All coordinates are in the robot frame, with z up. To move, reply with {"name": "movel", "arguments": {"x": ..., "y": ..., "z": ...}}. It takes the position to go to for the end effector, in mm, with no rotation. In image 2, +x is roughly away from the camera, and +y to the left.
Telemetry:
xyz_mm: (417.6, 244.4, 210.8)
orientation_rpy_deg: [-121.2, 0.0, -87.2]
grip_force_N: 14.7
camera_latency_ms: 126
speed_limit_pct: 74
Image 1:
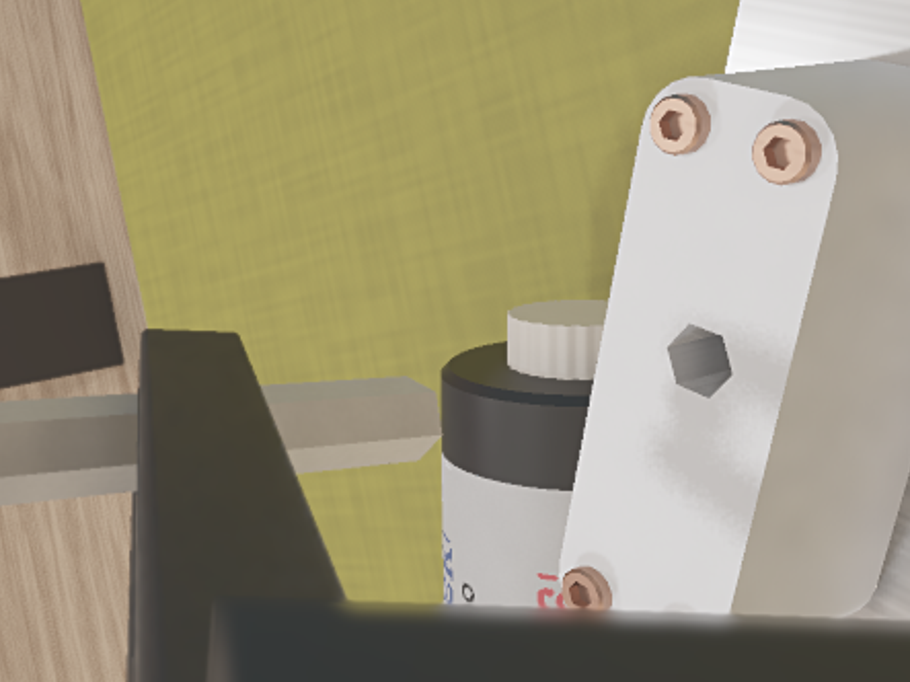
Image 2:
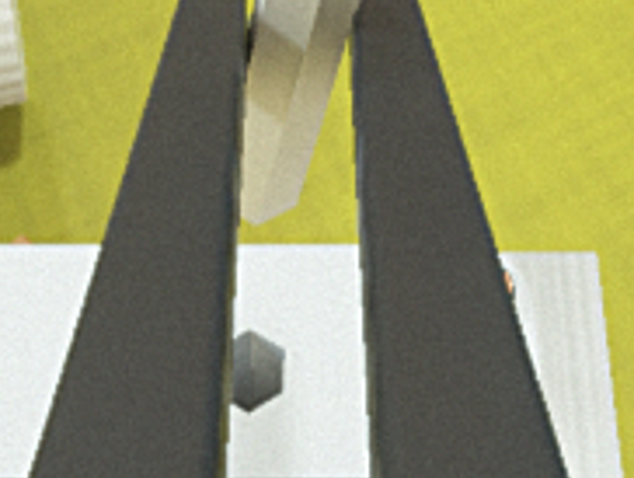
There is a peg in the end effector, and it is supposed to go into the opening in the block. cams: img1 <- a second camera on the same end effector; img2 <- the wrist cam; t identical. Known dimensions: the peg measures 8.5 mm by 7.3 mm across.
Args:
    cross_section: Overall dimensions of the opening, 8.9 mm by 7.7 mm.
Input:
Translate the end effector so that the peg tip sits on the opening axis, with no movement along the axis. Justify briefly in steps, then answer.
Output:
Now at (417.6, 244.4, 210.8)
Move by (-1.0, 1.4, 0.0)
x: 417.6 - 1.0 = 416.6
y: 244.4 + 1.4 = 245.8
z: 210.8 + 0.0 = 210.8
Answer: {"name": "movel", "arguments": {"x": 416.6, "y": 245.8, "z": 210.8}}
